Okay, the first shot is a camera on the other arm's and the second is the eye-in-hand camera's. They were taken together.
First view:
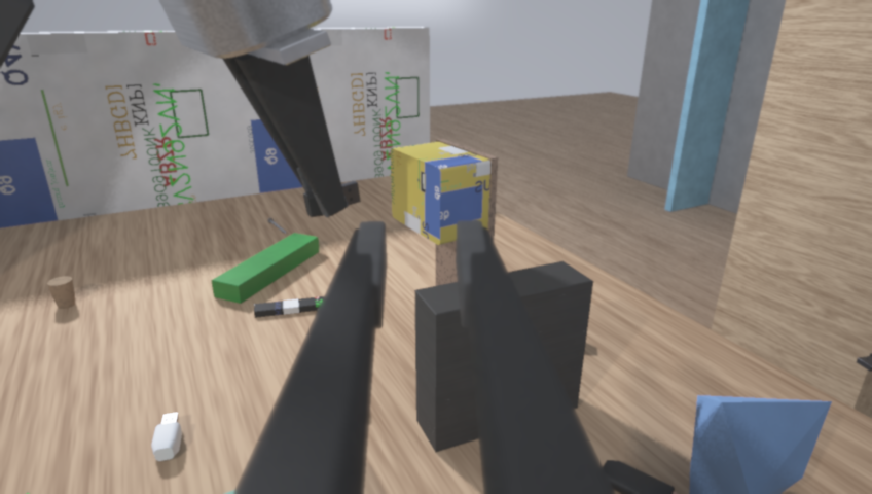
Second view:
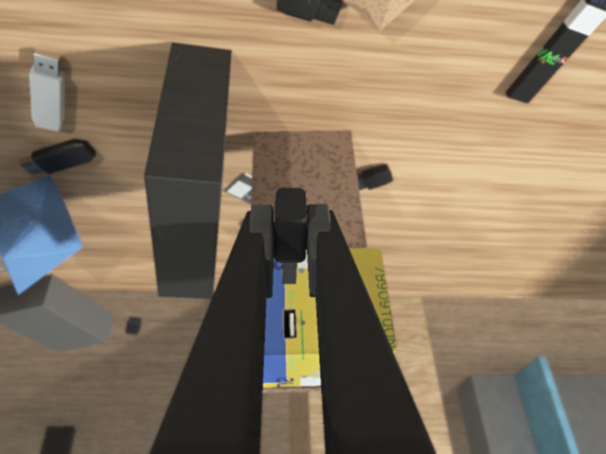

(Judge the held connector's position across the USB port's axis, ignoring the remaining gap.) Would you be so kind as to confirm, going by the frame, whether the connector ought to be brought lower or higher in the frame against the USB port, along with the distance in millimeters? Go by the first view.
Lower, 1.5 mm
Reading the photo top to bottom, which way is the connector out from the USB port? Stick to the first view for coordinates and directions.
Toward the top
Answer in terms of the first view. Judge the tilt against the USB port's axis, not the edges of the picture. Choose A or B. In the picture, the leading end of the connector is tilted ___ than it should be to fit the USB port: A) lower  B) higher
B
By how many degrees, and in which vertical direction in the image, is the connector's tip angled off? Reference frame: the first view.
5° up
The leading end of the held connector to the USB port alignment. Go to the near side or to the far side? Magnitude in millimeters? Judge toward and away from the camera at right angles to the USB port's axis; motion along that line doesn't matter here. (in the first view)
0.4 mm to the far side
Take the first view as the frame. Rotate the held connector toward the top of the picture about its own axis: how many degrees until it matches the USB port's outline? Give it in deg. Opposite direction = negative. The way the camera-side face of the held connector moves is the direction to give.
+1
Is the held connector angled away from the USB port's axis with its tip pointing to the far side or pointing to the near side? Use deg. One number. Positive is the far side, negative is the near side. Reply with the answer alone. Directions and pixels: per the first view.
-4
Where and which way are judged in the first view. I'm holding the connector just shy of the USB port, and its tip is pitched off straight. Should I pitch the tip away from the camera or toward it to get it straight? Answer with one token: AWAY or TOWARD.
AWAY
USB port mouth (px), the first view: [423, 182]
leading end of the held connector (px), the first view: [357, 191]
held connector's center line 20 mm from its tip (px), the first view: [325, 200]
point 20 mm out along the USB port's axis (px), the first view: [394, 187]
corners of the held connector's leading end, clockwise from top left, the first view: [354, 180], [357, 182], [361, 201], [357, 199]
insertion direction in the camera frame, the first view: [0.84, -0.21, 0.50]
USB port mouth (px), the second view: [289, 323]
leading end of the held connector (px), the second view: [289, 269]
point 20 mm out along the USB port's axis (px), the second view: [289, 299]
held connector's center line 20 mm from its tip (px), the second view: [290, 228]
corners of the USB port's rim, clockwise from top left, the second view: [283, 309], [295, 309], [296, 337], [283, 338]
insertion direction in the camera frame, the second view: [-0.01, 0.60, 0.80]
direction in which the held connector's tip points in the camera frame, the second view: [-0.04, 0.68, 0.73]
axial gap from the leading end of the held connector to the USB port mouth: 43.7 mm
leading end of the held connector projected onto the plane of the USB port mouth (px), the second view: [290, 327]
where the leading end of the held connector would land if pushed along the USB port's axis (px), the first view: [423, 179]
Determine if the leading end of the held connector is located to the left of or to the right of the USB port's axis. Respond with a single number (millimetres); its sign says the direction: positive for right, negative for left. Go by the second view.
+0.1
